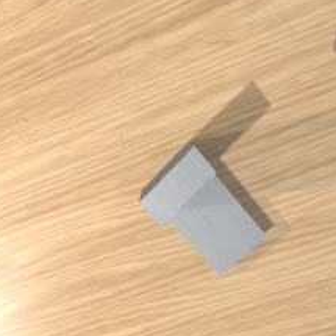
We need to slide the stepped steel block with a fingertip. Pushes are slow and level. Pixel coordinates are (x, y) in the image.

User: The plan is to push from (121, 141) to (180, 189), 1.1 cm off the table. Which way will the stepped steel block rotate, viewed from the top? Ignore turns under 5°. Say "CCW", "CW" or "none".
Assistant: none
